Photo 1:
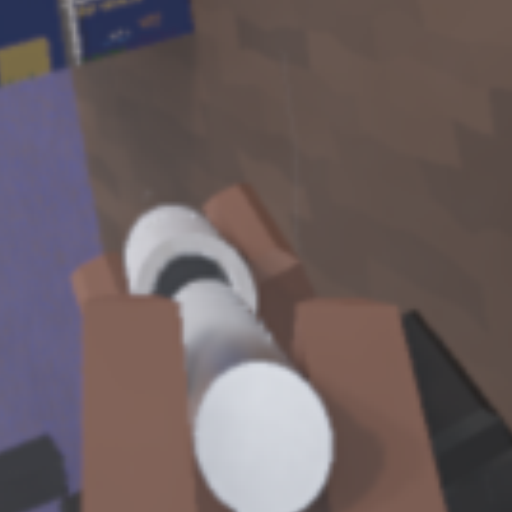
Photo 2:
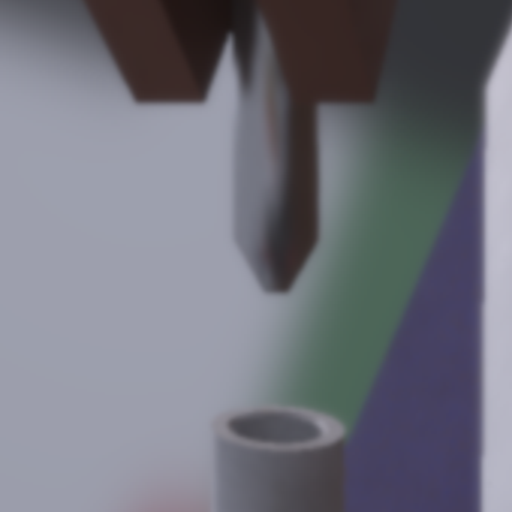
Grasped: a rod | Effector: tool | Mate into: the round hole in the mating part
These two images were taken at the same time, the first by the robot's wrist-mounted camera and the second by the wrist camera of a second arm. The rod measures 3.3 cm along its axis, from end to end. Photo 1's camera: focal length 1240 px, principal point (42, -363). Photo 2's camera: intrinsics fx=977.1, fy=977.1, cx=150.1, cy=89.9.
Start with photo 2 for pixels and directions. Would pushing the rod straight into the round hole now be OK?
Yes. It's lined up and straight, so push it straight in.
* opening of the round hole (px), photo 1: (194, 300)
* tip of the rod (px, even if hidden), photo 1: (205, 322)
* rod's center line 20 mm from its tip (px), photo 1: (234, 380)
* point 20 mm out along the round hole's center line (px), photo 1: (218, 346)
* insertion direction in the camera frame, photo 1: [0.04, 0.35, 0.94]
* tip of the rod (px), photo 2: (276, 291)
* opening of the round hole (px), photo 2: (277, 426)
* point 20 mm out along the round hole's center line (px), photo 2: (276, 152)
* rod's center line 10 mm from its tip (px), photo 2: (275, 154)
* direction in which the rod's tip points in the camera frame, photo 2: [0.00, 1.00, -0.01]
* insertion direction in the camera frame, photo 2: [0.00, 1.00, -0.01]
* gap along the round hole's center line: 9.9 mm
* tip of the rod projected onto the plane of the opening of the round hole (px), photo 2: (276, 426)
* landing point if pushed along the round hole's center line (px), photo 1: (194, 301)
